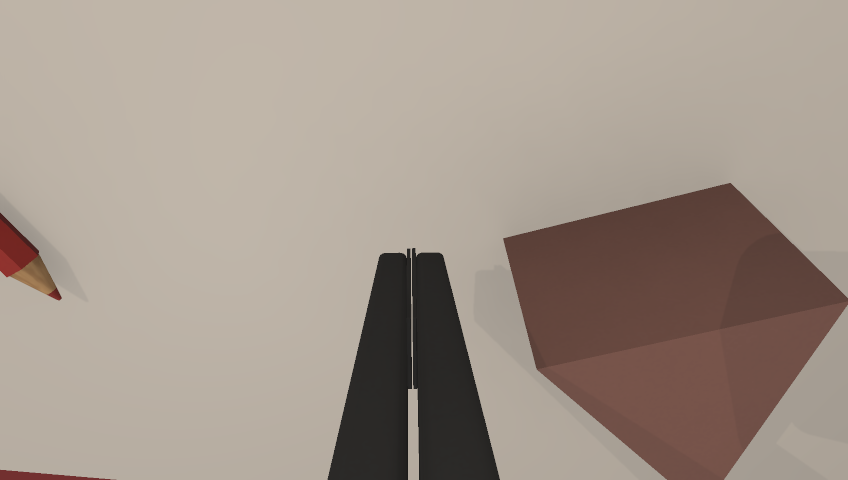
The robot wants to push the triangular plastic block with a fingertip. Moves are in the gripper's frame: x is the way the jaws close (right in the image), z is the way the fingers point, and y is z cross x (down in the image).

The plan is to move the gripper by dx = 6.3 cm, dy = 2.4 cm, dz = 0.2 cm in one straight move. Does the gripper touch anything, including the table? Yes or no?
Yes

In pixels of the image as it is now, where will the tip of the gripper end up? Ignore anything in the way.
(717, 367)

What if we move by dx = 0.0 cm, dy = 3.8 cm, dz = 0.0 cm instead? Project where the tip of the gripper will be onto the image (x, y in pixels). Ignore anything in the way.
(413, 429)

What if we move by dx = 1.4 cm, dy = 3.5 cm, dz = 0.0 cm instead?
(479, 417)
